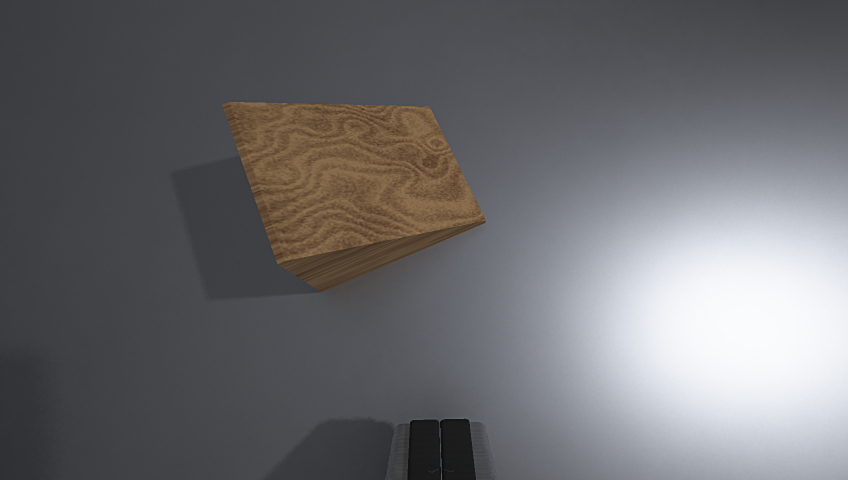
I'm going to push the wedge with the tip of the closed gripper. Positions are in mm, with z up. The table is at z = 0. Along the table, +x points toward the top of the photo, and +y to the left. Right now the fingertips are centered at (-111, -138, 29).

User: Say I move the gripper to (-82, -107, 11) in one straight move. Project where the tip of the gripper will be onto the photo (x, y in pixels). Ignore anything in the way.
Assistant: (339, 333)

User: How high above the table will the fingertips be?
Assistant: 11 mm

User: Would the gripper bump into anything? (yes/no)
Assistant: no
